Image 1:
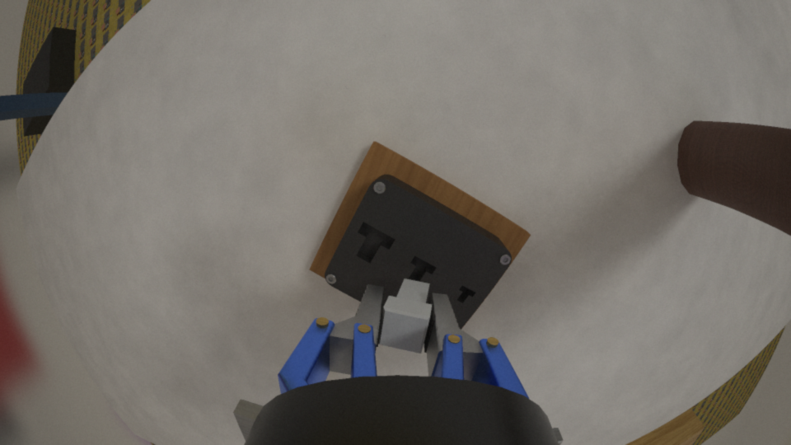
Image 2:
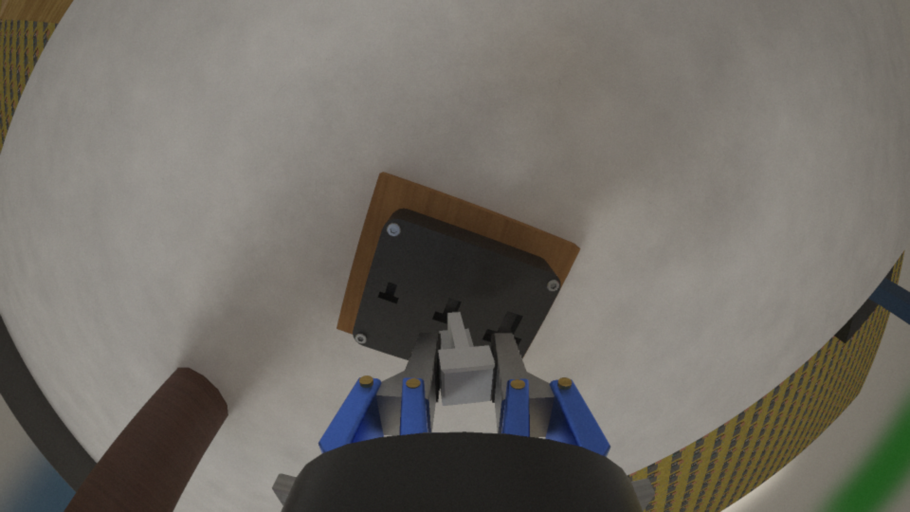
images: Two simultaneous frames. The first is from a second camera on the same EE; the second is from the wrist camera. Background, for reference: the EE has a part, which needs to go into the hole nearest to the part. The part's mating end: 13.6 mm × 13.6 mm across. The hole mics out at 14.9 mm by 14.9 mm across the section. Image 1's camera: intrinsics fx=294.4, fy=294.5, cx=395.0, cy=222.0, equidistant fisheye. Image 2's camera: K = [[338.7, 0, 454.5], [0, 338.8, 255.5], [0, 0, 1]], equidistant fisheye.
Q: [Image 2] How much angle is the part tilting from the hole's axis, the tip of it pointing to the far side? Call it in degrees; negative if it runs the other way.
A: -4
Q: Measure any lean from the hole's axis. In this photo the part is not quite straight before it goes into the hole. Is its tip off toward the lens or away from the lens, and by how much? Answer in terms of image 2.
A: Toward the lens, 4°
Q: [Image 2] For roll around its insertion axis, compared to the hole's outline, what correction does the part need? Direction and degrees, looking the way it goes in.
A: Clockwise 21°
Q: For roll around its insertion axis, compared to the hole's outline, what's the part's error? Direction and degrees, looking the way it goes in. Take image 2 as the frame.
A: Counterclockwise 21°
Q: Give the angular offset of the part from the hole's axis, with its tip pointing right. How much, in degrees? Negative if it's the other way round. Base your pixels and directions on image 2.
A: -6
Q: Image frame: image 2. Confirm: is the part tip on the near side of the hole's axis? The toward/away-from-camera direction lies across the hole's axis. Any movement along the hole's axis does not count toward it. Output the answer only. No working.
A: Yes
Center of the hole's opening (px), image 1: [419, 271]
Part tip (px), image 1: [414, 292]
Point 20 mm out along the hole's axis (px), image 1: [418, 287]
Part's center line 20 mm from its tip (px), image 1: [409, 309]
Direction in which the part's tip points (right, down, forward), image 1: [0.18, -0.19, 0.97]
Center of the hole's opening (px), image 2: [450, 312]
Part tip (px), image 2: [453, 324]
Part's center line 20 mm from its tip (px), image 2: [460, 351]
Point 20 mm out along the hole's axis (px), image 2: [450, 332]
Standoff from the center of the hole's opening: 18.9 mm
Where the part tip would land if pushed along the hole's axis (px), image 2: [453, 305]
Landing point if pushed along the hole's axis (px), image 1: [415, 276]
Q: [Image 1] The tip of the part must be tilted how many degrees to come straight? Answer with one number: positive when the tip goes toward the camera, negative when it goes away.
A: +5°
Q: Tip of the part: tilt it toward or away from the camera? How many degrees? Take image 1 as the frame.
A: Toward, 5°
